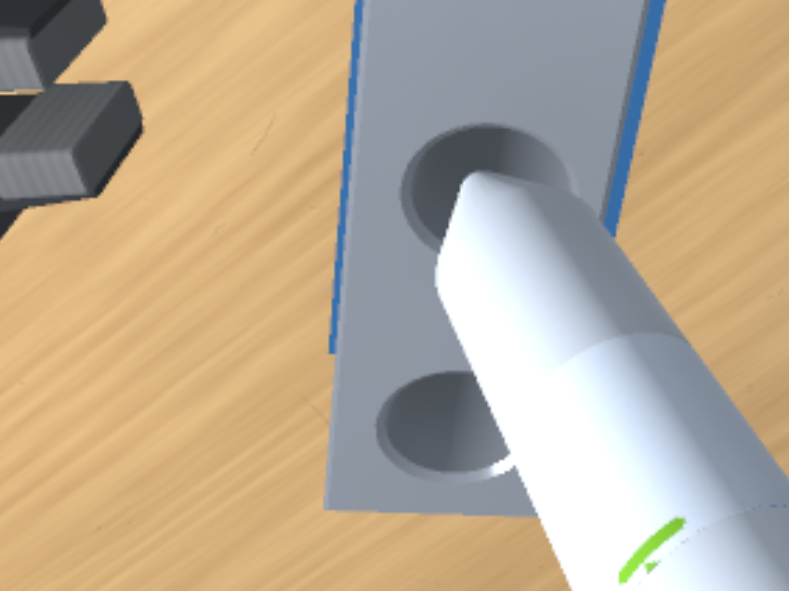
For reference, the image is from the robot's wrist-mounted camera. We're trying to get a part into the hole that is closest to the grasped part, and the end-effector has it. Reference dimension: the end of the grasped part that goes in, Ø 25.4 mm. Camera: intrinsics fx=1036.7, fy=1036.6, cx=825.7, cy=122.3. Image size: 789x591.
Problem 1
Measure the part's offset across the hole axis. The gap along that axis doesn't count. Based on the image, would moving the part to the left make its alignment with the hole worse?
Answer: Yes

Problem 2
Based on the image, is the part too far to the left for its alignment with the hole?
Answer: Yes

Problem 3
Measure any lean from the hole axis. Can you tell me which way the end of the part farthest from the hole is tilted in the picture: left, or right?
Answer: Right

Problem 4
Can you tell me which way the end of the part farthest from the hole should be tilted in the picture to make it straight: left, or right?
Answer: Left

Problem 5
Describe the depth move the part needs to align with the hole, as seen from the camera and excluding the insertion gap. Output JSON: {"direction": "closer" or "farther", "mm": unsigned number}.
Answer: {"direction": "farther", "mm": 7}

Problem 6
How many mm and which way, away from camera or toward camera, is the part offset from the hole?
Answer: 7 mm toward the camera.
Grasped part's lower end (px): [480, 187]
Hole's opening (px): [491, 198]
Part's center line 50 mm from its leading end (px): [587, 370]
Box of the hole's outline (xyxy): [409, 130, 571, 261]
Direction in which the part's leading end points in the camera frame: [-0.53, -0.44, 0.73]
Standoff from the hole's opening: 8 mm
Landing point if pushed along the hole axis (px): [485, 161]
